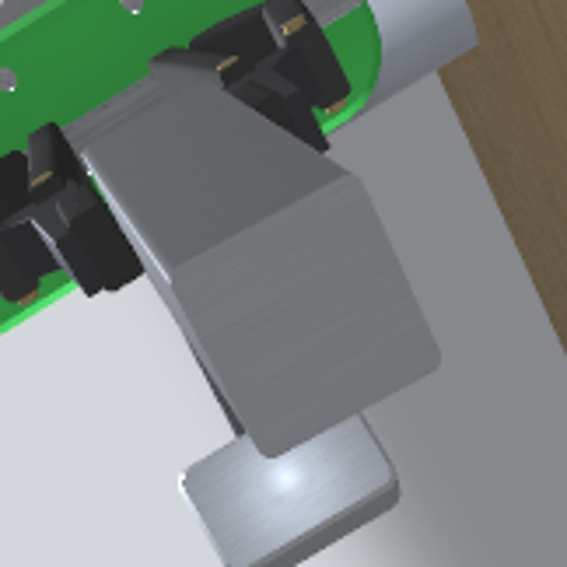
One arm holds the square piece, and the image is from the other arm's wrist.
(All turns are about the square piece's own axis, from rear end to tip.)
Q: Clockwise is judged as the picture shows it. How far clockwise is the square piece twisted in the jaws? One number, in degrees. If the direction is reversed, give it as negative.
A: 3
